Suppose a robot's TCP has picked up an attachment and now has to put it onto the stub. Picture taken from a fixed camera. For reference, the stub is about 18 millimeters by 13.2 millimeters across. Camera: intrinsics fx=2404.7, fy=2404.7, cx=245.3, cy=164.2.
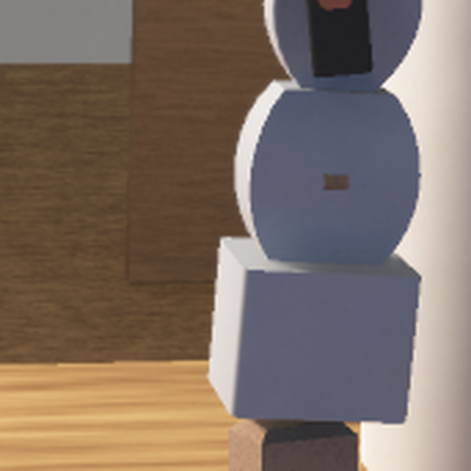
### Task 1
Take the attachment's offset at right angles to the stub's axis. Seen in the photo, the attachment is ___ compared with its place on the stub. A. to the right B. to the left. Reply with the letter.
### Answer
A
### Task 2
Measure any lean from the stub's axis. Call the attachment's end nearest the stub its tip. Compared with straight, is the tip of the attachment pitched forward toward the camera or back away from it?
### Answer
The tip is pitched back away from the camera.
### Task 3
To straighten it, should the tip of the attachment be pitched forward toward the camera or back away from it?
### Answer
The tip should be pitched forward toward the camera.
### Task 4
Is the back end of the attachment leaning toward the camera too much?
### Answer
Yes
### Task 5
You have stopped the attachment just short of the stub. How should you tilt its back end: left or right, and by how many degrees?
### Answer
Left, 5.2°
